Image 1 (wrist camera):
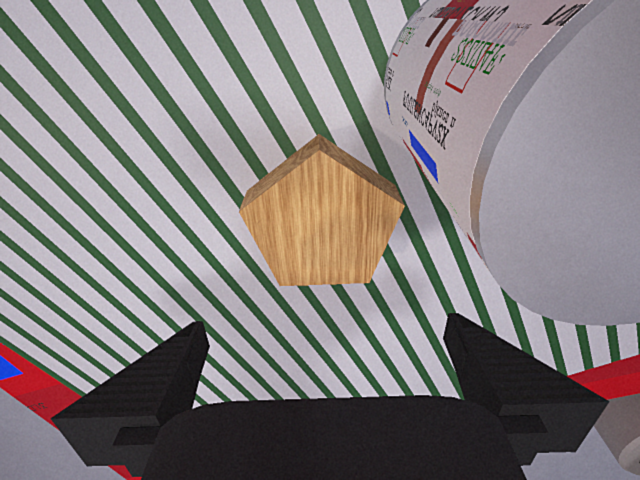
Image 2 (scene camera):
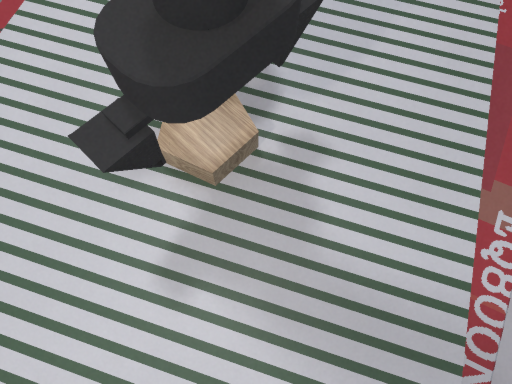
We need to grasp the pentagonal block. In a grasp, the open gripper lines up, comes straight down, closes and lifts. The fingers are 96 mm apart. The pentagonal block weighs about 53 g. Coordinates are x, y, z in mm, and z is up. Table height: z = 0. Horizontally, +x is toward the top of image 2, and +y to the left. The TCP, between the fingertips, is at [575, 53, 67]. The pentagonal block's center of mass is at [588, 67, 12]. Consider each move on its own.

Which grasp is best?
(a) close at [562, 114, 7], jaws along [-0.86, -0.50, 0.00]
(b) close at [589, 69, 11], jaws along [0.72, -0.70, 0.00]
(b)
